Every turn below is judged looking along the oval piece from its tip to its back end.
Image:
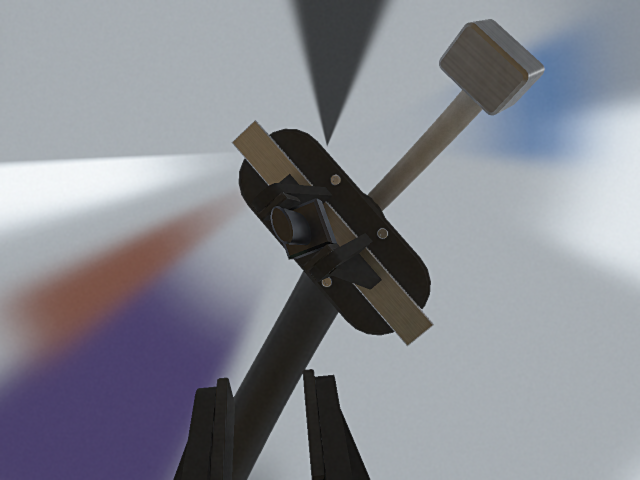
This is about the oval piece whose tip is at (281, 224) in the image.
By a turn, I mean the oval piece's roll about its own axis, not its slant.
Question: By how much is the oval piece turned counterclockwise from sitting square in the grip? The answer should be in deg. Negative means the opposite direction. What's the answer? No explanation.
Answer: -20
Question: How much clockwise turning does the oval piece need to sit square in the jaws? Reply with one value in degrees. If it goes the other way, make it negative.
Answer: -20
